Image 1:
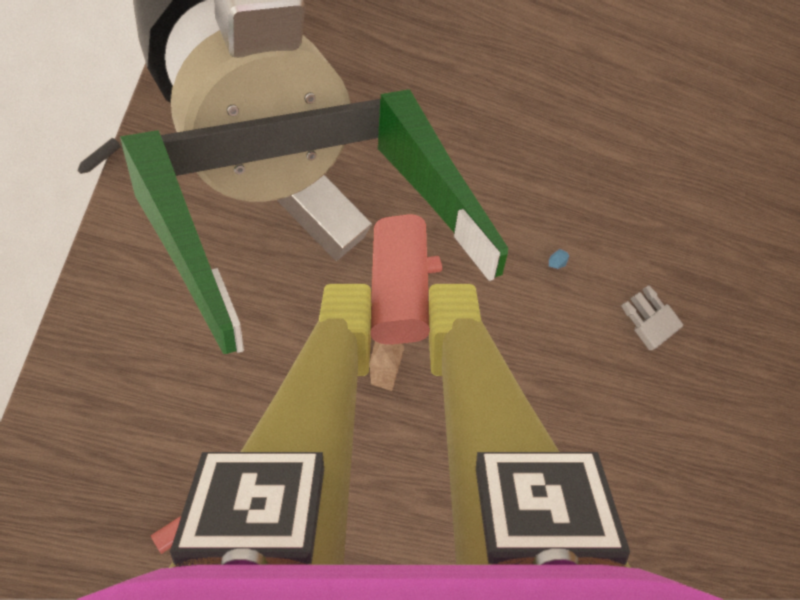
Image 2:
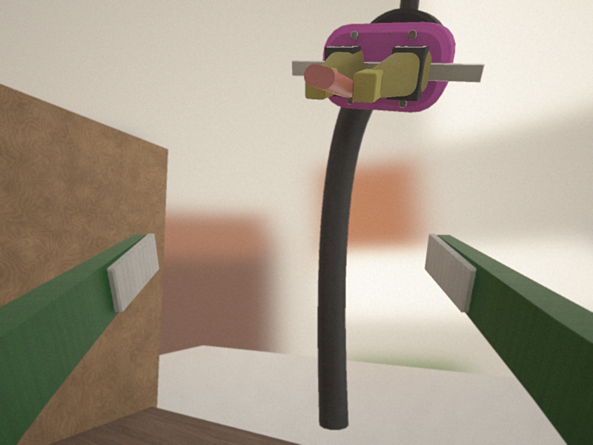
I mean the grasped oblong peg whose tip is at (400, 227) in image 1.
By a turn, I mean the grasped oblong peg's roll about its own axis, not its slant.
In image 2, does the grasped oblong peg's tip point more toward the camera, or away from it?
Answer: Toward

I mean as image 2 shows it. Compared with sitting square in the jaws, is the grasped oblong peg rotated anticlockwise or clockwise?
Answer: Clockwise
